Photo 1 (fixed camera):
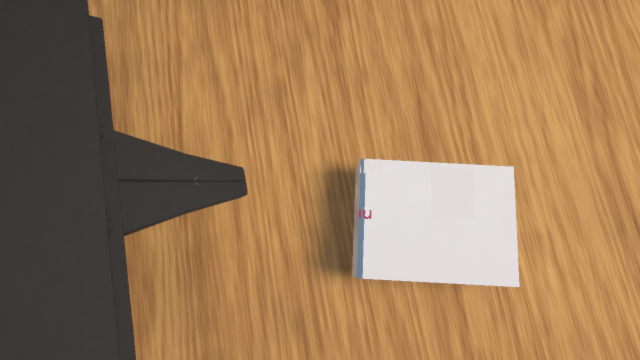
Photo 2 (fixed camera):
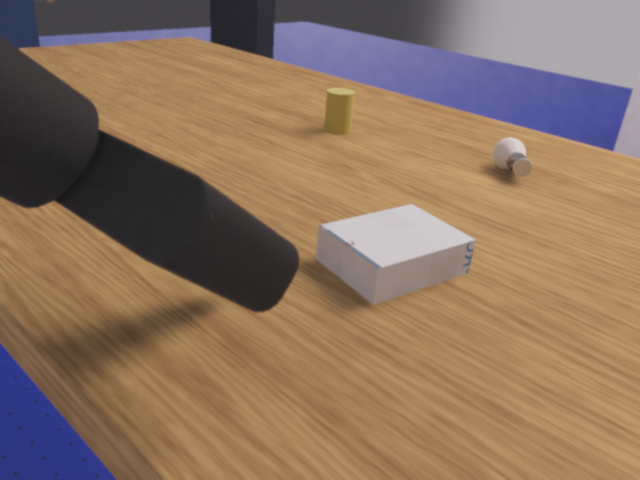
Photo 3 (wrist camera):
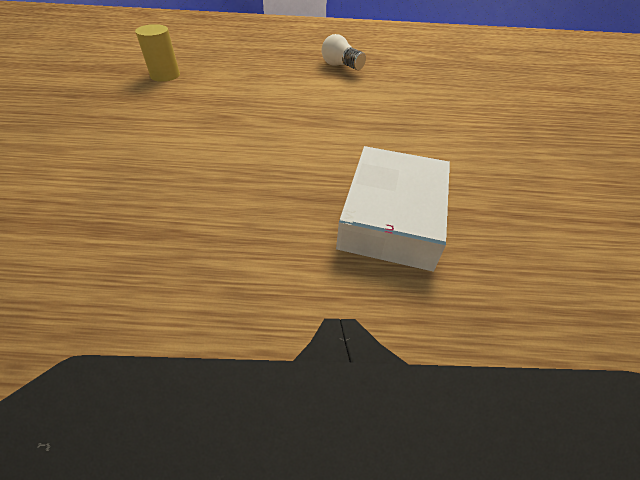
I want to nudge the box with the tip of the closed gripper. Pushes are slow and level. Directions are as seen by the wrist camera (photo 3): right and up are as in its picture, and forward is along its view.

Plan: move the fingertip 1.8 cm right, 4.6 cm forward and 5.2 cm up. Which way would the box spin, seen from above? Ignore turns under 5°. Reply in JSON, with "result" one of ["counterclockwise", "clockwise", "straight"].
{"result": "clockwise"}

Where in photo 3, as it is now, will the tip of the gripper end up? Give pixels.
(367, 212)

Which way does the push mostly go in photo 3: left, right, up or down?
up

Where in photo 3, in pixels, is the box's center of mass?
(395, 203)

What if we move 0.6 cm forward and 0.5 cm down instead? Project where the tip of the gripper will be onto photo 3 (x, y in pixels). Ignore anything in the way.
(339, 332)

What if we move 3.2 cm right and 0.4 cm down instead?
(413, 334)
